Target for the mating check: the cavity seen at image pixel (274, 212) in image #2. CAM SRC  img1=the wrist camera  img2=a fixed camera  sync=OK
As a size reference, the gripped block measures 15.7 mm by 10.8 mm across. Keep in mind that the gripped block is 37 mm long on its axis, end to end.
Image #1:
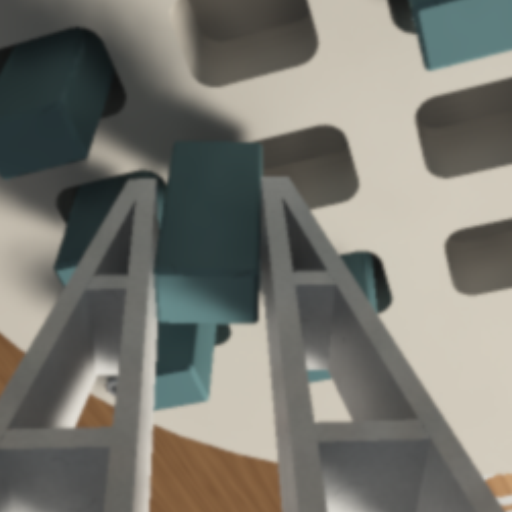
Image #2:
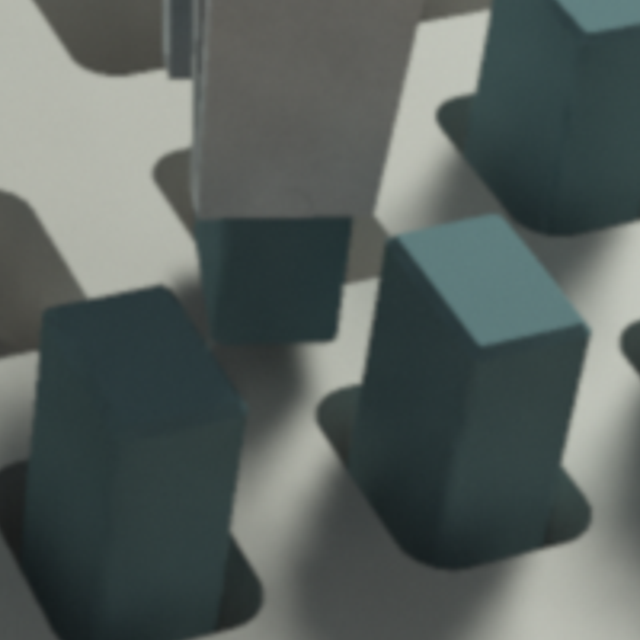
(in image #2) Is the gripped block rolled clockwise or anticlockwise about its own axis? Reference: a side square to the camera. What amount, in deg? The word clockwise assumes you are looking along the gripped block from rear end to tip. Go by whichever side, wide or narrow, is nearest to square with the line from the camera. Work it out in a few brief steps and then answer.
Across its tip, its midline runs from (210, 292) to (315, 291)
Square to the camera, that would run from (210, 285) to (316, 298)
So it's rolled about 11° anticlockwise
Answer: anticlockwise, 11 deg
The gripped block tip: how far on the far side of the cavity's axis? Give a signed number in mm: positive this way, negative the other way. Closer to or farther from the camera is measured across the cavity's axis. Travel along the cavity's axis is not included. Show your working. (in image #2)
Image #2: tip at (263, 291), cavity at (274, 212)
Image #1: tip at (218, 165), cavity at (293, 174)
Let g be the gap along the axis, d the offset away from image #2's camera, and s the offset to the right in image #2
s ≈ 0.1 mm
In image #2 it looks -6.9 mm out along the axis: 0.79 g + 0.61 d = -6.9
In image #1 it looks -13.4 mm across the axis (right is positive): 0.97 d - 0.25 s = -13.4
Solving: g = 1.9 mm, d = -13.8 mm
Answer: -13.8
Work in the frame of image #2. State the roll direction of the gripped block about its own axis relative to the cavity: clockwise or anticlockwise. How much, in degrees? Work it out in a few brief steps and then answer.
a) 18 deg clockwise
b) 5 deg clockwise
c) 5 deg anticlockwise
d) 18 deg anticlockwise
Across its tip, its midline runs from (210, 292) to (315, 291)
Matched to the cavity, that would run from (215, 302) to (311, 281)
So it's rolled about 18° clockwise
Answer: a
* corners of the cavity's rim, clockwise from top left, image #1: (220, 149), (341, 119), (364, 197), (249, 224)
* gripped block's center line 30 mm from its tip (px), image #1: (208, 269)
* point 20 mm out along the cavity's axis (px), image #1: (293, 241)
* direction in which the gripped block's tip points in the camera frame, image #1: [0.04, -0.63, 0.78]
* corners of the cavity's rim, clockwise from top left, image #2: (137, 157), (306, 124), (415, 270), (238, 308)
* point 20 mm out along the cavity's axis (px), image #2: (299, 31)
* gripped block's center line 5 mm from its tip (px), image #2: (268, 245)
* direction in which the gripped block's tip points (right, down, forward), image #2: [-0.06, 0.83, 0.56]
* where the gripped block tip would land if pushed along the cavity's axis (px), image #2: (260, 310)
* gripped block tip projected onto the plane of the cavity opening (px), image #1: (218, 158)
